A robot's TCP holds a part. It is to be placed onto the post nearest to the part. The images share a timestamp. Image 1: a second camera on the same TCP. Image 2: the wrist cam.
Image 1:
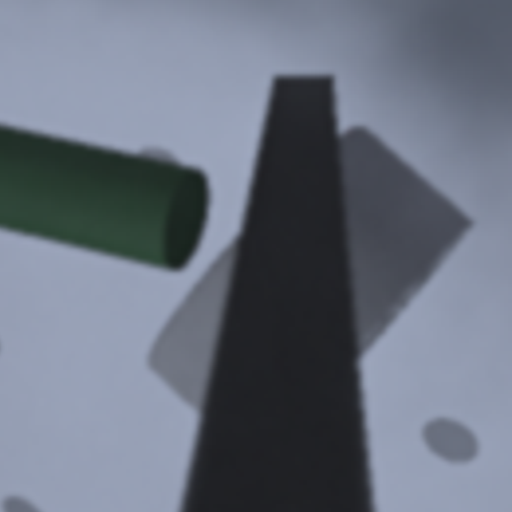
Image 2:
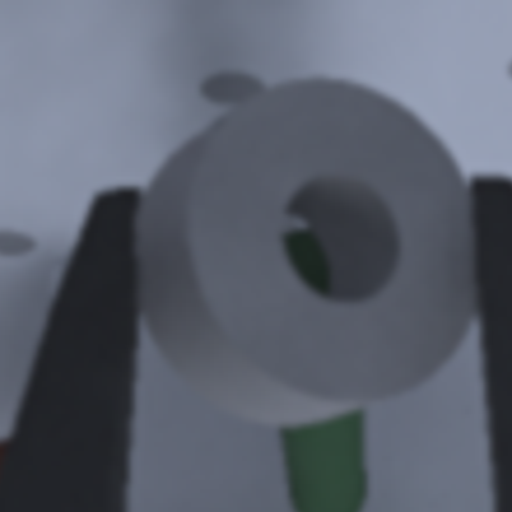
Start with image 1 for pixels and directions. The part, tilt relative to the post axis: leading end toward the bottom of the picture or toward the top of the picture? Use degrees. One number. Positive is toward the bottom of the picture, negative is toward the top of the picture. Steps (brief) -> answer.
Leading end at (257, 243)
10 mm back along its center line: (352, 331)
If it were straight, that would be at (377, 272)
The difference has a component of 63.5 px toward the bottom of the picture
At about 13.31 px/mm, that's 63.5 / 13.31 = 4.8 mm
Its tail end leans asin(4.8 / 10) = 29° that way, so its leading end points toward the top of the picture
Answer: -29

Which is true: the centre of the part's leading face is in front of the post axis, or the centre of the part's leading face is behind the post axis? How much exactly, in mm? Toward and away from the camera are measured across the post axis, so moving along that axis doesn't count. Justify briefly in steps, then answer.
Image 1: leading end at (257, 243), post at (187, 220)
Image 2: leading end at (275, 271), post at (308, 273)
Let g be the gap along the axis, d the offset away from image 1's camera, and s the offset downward in image 1
s ≈ 0.6 mm
In image 1 it looks 5.7 mm out along the axis: 0.92 g + 0.39 d = 5.7
In image 2 it looks -2.7 mm across the axis (right is positive): 0.72 d + 0.69 s = -2.7
Solving: g = 8.0 mm, d = -4.3 mm
Answer: in front, 4.3 mm

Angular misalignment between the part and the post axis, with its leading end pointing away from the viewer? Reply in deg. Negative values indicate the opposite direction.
-12
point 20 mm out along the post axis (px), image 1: (418, 274)
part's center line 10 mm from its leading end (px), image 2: (332, 243)
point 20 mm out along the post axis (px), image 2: (298, 158)
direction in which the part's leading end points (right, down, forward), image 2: [-0.45, 0.16, 0.88]
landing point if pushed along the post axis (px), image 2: (280, 312)
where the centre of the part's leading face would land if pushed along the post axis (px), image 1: (165, 222)

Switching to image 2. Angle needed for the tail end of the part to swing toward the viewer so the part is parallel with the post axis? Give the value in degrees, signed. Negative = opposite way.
-15

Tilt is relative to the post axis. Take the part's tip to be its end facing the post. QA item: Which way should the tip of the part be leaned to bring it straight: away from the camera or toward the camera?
The tip should be leaned 15° toward the camera.
